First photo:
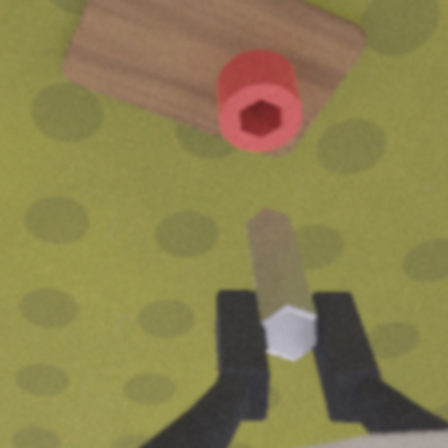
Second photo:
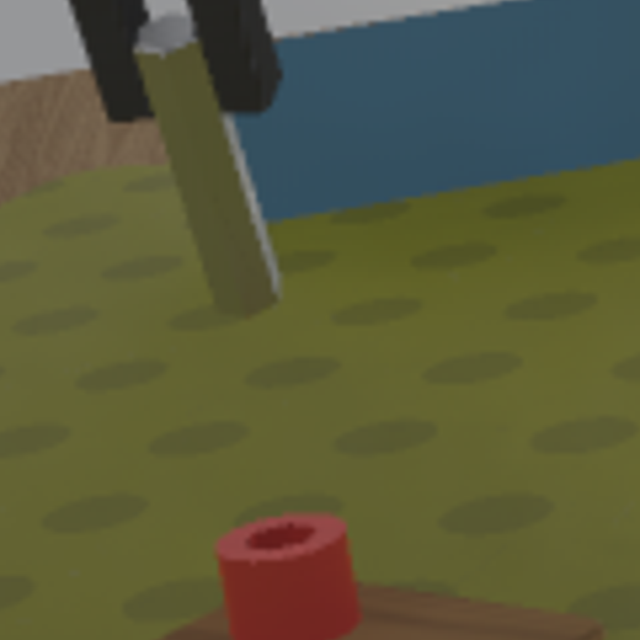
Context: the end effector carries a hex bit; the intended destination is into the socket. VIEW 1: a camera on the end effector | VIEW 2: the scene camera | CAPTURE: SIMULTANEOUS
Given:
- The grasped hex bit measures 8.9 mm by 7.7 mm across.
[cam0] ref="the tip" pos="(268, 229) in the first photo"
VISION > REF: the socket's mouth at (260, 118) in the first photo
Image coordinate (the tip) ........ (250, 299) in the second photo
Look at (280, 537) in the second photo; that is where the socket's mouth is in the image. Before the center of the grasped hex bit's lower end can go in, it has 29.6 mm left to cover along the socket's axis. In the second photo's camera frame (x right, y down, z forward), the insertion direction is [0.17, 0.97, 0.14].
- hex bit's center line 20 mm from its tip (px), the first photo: (278, 276)
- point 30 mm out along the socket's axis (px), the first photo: (274, 223)
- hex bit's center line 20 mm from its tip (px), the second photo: (209, 166)
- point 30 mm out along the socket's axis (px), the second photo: (238, 301)
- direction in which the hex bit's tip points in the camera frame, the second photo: [0.25, 0.84, 0.48]
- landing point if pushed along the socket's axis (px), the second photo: (291, 531)
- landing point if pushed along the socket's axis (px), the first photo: (255, 126)
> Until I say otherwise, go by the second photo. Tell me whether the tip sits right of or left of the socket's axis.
right
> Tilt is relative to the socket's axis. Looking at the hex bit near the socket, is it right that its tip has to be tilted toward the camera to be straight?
Yes
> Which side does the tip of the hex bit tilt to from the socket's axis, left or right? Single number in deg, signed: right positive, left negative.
6
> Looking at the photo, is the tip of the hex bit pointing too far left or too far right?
It's pointing too far right.
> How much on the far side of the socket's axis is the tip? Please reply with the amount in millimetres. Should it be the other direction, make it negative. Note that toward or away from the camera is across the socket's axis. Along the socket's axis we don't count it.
1.4
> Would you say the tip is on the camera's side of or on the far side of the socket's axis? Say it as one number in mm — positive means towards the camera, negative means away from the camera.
-1.4
